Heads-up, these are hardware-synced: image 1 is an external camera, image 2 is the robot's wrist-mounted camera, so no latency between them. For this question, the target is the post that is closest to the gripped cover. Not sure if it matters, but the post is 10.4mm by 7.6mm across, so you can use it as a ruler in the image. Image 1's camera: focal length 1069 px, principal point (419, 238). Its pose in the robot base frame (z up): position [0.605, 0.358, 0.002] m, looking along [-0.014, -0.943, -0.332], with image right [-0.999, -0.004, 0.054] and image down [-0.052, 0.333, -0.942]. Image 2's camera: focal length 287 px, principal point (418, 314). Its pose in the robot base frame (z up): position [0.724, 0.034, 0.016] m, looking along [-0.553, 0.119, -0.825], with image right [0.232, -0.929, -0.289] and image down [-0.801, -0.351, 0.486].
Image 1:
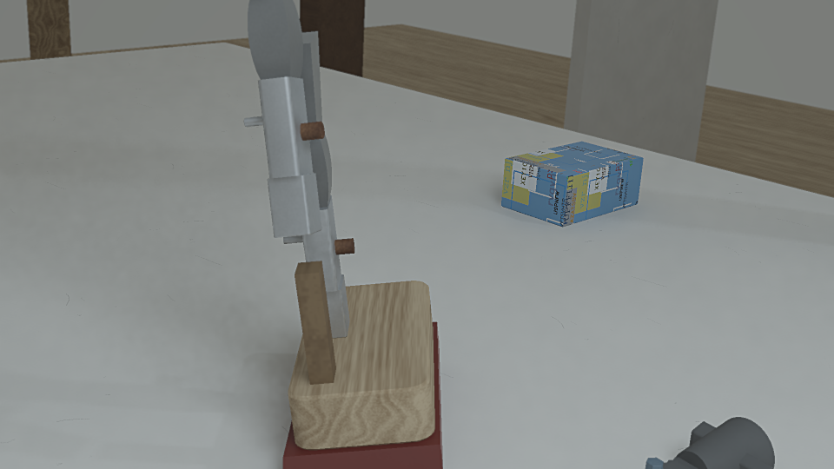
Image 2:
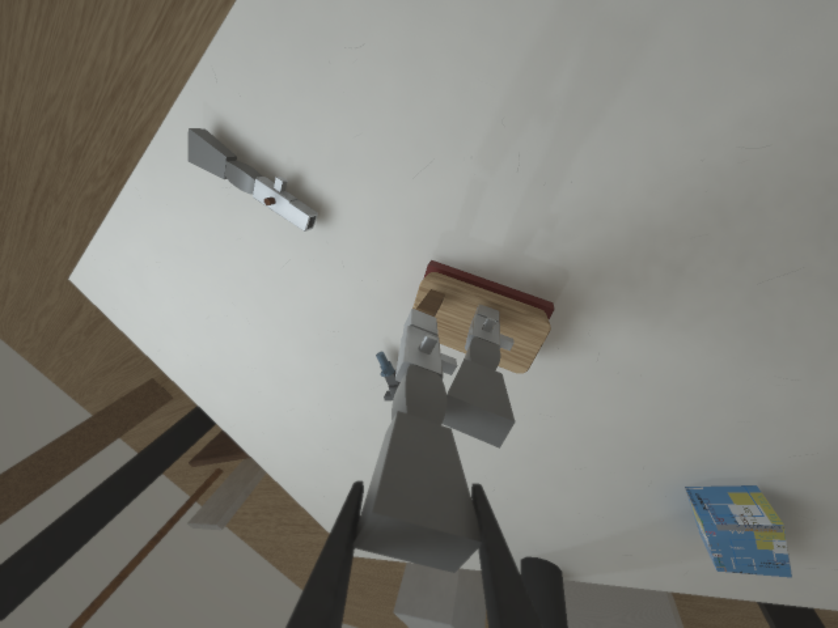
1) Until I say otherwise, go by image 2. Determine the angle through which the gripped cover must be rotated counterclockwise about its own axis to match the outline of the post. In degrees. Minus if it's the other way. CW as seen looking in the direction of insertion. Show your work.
Across its leading end, its midline runs from (407, 317) to (432, 327)
Matched to the post, that would run from (407, 318) to (433, 325)
So it's rolled about 8° clockwise
Final answer: 8
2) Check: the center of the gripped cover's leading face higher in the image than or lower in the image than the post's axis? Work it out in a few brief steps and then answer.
Leading end at (420, 322), post at (423, 316)
Gap along the axis ≈ 11.0 mm
Pushed straight on, it lands at (425, 314)
Its miss has a component of 2.4 px toward the top of the picture
Scale that way ≈ 1.63 px/mm
Offset = 2.4 / 1.63 = 1.5 mm
Final answer: Higher
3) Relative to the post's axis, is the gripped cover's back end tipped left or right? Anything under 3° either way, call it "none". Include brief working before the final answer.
Leading end at (420, 322)
50 mm back along its center line: (419, 382)
If it were straight, that would be at (387, 373)
The difference has a component of 31.1 px right
At about 2.59 px/mm, that's 31.1 / 2.59 = 12.0 mm
Its back end leans asin(12.0 / 50) = 14° that way, so its leading end points left
Final answer: Right
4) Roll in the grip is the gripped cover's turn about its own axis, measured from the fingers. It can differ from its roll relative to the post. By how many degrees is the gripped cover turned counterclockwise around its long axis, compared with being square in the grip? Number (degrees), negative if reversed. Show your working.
Across its leading end, its midline runs from (407, 317) to (432, 327)
Square in the fingers, that would run from (406, 321) to (433, 322)
So it's rolled about 23° clockwise
Final answer: -23
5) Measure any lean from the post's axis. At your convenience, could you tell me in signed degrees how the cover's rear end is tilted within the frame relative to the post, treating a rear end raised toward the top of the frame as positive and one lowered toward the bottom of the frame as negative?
-3°
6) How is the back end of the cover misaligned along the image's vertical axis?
Tilted down
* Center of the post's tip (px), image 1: (308, 267)
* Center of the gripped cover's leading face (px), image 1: (298, 234)
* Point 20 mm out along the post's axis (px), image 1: (299, 206)
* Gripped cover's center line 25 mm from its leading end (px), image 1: (289, 152)
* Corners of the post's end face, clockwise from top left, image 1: (298, 262), (321, 260), (318, 272), (294, 274)
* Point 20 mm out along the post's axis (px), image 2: (413, 331)
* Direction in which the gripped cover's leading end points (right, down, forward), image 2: [0.01, -0.43, 0.90]
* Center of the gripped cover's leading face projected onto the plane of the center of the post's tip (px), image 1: (303, 267)
